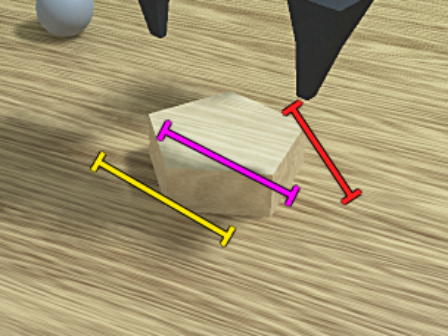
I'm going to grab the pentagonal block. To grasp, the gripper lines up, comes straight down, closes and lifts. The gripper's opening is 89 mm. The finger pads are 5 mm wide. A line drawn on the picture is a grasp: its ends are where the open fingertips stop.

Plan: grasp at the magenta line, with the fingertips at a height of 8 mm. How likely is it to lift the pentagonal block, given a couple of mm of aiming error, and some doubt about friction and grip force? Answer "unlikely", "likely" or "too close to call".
likely
